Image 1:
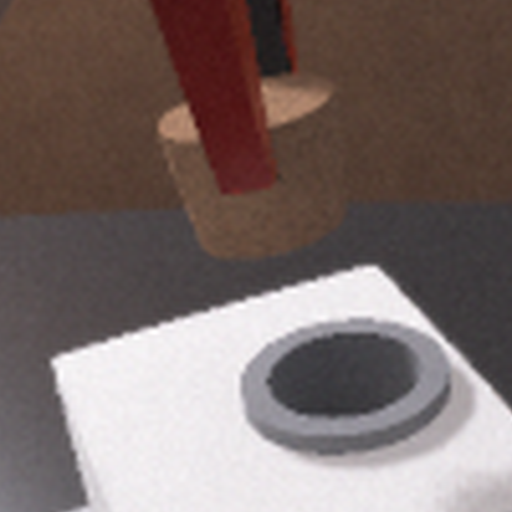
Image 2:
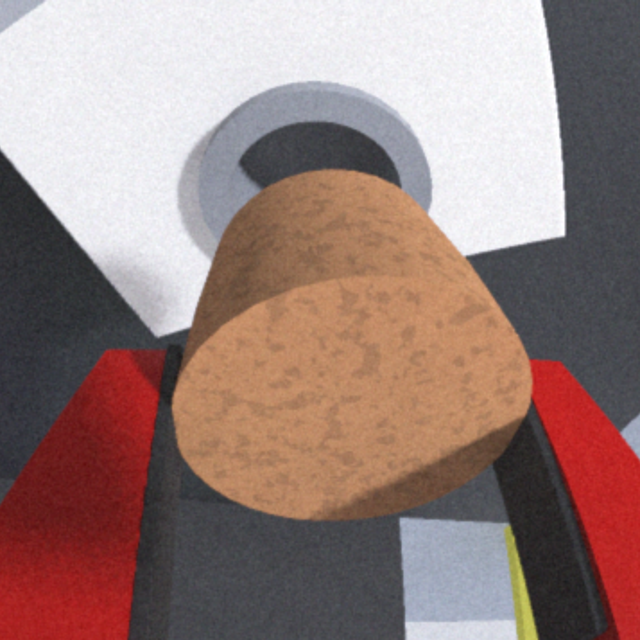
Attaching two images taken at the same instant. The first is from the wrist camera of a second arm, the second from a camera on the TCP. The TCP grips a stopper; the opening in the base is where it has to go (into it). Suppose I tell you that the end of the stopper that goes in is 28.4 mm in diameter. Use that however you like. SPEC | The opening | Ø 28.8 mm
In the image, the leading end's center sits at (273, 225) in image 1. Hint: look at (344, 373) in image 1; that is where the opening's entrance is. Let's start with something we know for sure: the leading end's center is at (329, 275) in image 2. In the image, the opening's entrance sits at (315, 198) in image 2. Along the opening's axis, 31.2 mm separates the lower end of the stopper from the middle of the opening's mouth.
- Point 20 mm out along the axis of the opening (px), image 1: (333, 278)
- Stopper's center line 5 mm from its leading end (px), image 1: (267, 199)
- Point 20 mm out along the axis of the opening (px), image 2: (319, 274)
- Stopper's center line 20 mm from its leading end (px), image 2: (353, 409)
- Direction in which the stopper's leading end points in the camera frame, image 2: [0.00, -0.78, 0.63]
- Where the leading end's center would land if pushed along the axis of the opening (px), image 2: (319, 148)
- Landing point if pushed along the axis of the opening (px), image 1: (293, 376)
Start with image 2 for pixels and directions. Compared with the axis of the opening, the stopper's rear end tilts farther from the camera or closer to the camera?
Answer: Closer
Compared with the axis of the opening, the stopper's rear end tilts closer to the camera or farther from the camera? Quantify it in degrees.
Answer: Closer, 6°
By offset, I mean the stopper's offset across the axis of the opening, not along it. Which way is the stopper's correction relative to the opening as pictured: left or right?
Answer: Left
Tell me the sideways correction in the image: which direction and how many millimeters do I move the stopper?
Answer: Left, 1.2 mm
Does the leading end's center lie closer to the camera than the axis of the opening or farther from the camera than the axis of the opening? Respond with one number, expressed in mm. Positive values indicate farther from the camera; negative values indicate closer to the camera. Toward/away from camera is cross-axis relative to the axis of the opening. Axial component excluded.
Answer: -9.4
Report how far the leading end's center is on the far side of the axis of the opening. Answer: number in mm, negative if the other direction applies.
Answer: -9.4
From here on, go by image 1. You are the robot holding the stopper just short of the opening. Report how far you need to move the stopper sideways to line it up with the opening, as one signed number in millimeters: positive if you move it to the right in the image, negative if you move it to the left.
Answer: +9.4 mm
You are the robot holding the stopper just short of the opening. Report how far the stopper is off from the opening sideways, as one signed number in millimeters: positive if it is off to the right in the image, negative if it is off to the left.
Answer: -9.4 mm
